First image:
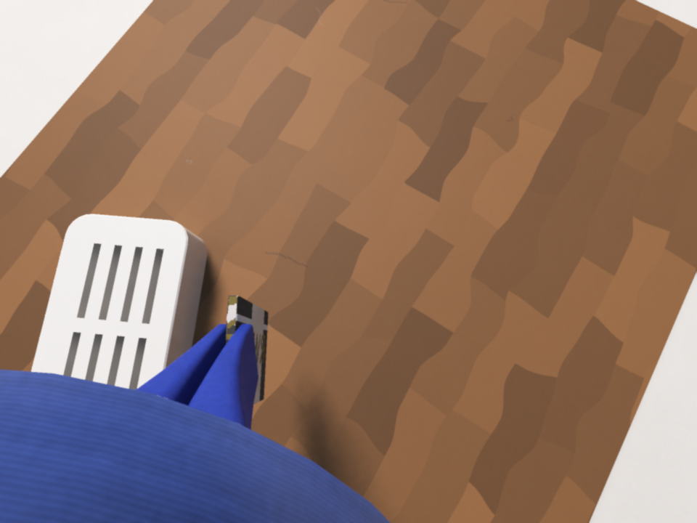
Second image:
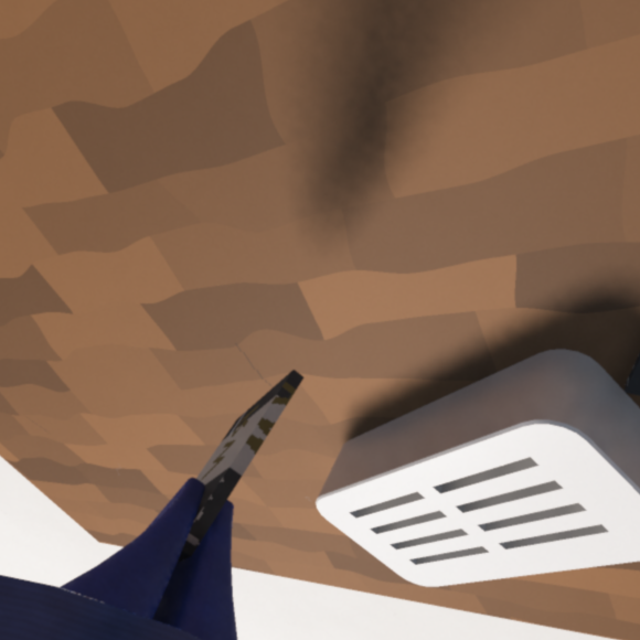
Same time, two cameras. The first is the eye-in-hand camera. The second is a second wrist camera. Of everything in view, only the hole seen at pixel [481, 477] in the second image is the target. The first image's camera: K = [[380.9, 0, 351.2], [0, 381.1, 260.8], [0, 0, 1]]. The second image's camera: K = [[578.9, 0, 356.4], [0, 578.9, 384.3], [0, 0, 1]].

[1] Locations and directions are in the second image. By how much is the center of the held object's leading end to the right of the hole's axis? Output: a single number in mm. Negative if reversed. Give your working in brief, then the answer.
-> Leading end at (267, 399), hole at (481, 477)
Gap along the axis ≈ 9.8 mm
Pushed straight in, it lands at (292, 361)
Its miss has a component of 219.9 px to the left
Scale that way ≈ 5.42 px/mm
Offset = 219.9 / 5.42 = 40.6 mm
Answer: -40.6
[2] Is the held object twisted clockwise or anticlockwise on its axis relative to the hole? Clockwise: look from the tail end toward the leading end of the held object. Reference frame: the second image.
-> Anticlockwise
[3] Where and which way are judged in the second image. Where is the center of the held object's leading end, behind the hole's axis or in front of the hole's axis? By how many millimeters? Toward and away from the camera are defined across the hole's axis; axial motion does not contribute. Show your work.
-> The second image: leading end at (267, 399), hole at (481, 477)
The first image: leading end at (262, 354), hole at (134, 378)
Let g be the gap along the axis, d the offset away from the second image's camera, and s the offset to the right in the second image
s ≈ -40.6 mm
In the second image it looks -2.1 mm out along the axis: 0.82 g + 0.55 d + 0.12 s = -2.1
In the first image it looks -0.8 mm across the axis (down is positive): -0.97 d + 0.24 s = -0.8
Solving: g = 9.6 mm, d = -9.2 mm
Answer: In front, 9.2 mm
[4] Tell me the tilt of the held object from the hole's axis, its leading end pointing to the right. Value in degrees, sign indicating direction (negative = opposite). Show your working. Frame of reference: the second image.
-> Leading end at (267, 399)
20 mm back along its center line: (204, 495)
If it were straight, that would be at (207, 494)
The difference has a component of 3.3 px to the left
At about 6.57 px/mm, that's 3.3 / 6.57 = 0.5 mm
Its tail end leans asin(0.5 / 20) = 1° that way, so its leading end points to the right
Answer: 1
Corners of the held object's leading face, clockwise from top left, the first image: (261, 312), (268, 312), (264, 399), (256, 399)
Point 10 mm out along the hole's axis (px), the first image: (114, 381)
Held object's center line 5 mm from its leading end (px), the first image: (258, 354)
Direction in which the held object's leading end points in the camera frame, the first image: [-0.01, 0.24, 0.97]
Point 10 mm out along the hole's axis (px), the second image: (469, 521)
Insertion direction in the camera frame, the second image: [0.36, -0.70, 0.62]
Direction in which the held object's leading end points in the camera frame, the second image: [0.38, -0.70, 0.60]
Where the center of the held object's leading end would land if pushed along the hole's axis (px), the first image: (269, 353)
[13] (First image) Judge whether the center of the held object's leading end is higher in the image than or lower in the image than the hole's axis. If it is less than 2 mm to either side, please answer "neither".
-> neither
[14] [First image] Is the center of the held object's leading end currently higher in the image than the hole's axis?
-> Yes
